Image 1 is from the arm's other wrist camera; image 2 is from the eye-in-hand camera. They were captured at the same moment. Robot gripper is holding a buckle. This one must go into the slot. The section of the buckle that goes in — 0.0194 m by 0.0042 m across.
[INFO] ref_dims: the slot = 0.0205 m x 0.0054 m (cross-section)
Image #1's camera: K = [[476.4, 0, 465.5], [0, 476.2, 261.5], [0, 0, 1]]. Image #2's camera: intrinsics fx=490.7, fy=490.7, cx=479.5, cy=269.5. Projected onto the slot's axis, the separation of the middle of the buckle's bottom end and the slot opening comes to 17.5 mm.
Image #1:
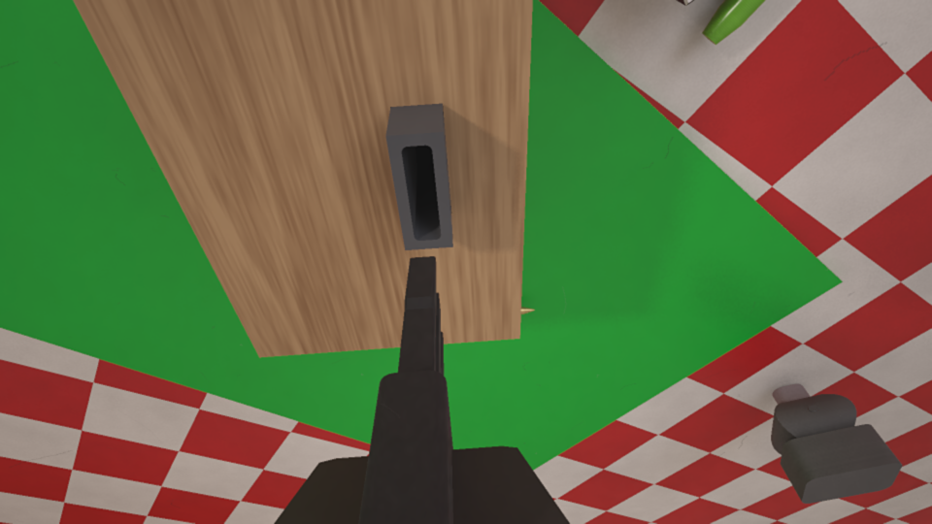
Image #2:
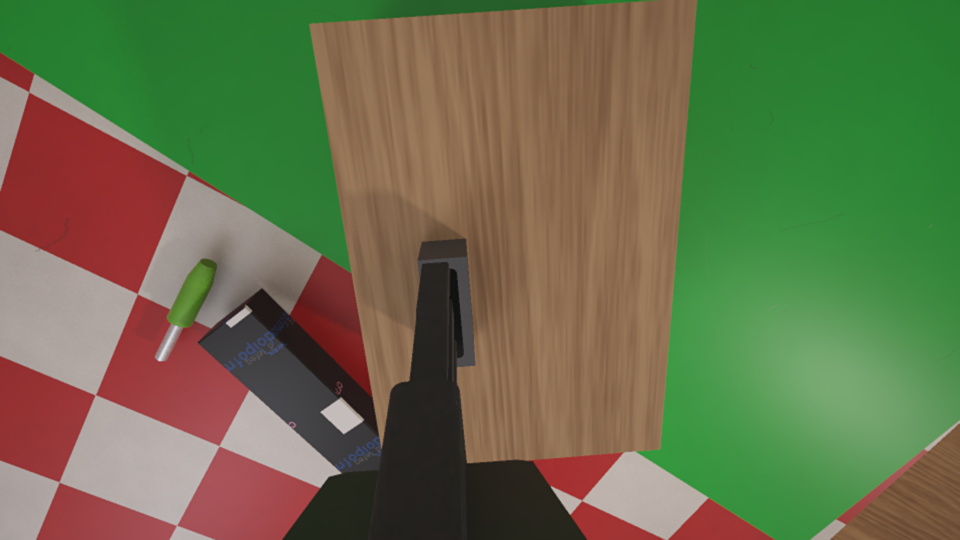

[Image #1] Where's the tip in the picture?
[427, 300]

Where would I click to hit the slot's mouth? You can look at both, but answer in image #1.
[422, 196]

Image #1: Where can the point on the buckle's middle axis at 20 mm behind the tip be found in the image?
[424, 386]

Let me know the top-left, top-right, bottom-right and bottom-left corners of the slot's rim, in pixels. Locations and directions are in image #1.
[400, 146], [431, 144], [441, 239], [414, 241]

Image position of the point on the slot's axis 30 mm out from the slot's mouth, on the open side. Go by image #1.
[418, 314]

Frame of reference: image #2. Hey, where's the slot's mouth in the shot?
[447, 315]

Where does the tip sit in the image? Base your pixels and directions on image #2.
[440, 308]

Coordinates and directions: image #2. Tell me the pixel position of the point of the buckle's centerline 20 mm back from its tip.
[436, 396]

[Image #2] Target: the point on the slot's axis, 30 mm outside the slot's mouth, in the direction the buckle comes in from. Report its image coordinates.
[443, 404]

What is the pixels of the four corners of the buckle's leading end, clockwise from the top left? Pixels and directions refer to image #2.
[421, 263], [448, 261], [456, 348], [432, 350]

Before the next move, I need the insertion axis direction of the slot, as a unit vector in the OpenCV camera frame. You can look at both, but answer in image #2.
[-0.04, -0.35, 0.93]

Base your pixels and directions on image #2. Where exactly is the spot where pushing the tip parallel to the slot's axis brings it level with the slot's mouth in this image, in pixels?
[443, 270]

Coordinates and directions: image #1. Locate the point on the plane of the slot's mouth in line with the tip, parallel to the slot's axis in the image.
[428, 238]

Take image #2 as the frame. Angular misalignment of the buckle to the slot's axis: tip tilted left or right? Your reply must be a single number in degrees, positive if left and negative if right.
1

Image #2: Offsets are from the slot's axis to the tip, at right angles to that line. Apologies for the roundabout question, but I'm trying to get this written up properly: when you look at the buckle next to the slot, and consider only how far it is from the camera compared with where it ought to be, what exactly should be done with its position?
Move it farther from the camera

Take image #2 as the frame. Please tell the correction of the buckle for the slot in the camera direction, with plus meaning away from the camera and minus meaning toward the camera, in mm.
+9.8 mm

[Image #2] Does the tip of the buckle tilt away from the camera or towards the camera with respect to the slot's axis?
Towards

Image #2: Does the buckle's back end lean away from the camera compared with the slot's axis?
Yes

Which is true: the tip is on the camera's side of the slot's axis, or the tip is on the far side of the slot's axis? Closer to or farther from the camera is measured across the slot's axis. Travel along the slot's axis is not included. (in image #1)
Far side

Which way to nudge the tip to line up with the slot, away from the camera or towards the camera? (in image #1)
Towards
